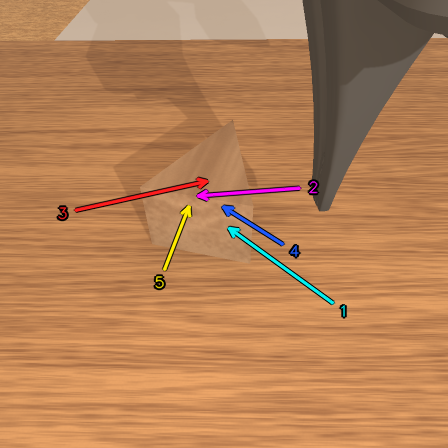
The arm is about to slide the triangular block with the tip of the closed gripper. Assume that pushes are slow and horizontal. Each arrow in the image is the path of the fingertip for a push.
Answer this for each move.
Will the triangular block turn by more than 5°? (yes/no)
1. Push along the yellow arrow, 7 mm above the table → yes
